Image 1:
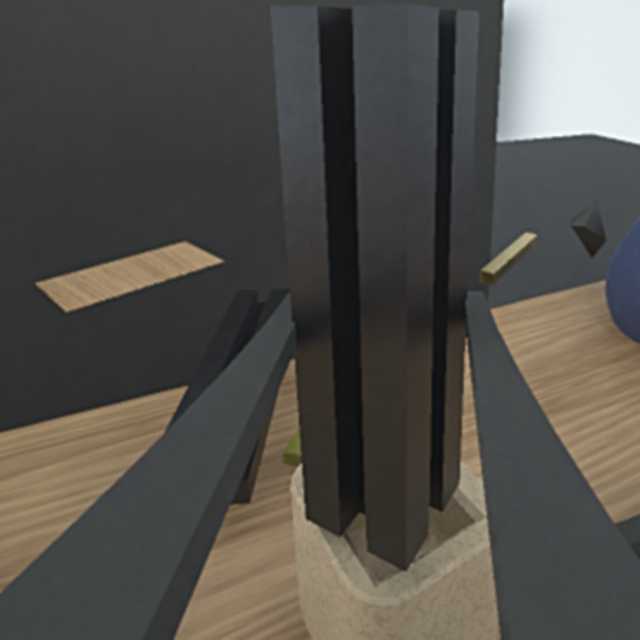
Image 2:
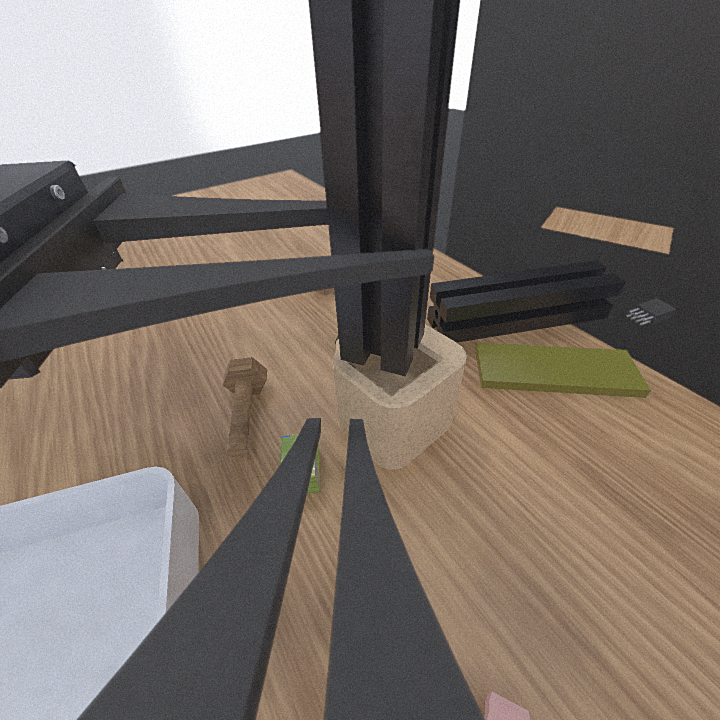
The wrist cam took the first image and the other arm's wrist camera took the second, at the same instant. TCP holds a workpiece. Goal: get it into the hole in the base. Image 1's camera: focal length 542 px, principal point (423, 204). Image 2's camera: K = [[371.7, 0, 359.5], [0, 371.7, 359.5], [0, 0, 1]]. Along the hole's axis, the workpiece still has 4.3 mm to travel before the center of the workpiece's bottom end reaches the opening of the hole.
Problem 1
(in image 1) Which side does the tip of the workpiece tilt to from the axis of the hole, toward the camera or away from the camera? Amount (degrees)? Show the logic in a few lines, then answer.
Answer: Tip at (385, 500)
50 mm back along its center line: (384, 336)
If it were straight, that would be at (384, 336)
The difference has a component of 0.0 px toward the camera
At about 2.2 px/mm, that's 0.0 / 2.2 = 0.0 mm
Its back end leans asin(0.0 / 50) = 0° that way
Answer: 0°
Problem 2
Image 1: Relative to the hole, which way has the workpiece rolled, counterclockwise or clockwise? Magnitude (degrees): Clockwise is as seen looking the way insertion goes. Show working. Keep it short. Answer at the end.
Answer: Across its tip, its midline runs from (340, 479) to (435, 523)
Matched to the hole, that would run from (358, 465) to (417, 541)
So it's rolled about 27° counterclockwise
Answer: counterclockwise, 27°
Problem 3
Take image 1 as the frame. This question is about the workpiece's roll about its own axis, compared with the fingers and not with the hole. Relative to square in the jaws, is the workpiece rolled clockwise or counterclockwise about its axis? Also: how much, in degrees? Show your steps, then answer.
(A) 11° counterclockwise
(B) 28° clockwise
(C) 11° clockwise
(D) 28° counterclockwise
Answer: Across its tip, its midline runs from (340, 479) to (435, 523)
Square in the fingers, that would run from (329, 499) to (441, 501)
So it's rolled about 28° clockwise
Answer: B
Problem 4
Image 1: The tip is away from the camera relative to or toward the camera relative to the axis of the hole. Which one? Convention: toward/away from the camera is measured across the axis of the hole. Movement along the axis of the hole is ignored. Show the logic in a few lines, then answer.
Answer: Image 1: tip at (385, 500), hole at (398, 503)
Image 2: tip at (383, 346), hole at (391, 357)
Let g be the gap along the axis, d the offset away from image 1's camera, and s the offset to the right in image 1
s ≈ -3.3 mm
In image 1 it looks 0.8 mm out along the axis: 0.69 g + 0.72 d + 0.01 s = 0.8
In image 2 it looks -3.8 mm across the axis (right is positive): 0.97 d + 0.25 s = -3.8
Solving: g = 4.4 mm, d = -3.1 mm
Answer: toward
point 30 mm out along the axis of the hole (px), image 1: (397, 412)
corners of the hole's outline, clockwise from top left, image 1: (323, 491), (413, 447), (475, 515), (378, 576)
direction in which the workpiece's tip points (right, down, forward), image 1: [-0.01, 0.95, 0.30]
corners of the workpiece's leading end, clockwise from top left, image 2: (365, 321), (424, 334), (405, 376), (340, 359)
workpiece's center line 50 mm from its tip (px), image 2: (385, 244)
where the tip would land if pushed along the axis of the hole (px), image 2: (383, 353)
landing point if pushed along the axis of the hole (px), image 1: (385, 513)
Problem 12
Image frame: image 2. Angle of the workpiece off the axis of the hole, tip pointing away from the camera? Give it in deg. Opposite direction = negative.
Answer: 0
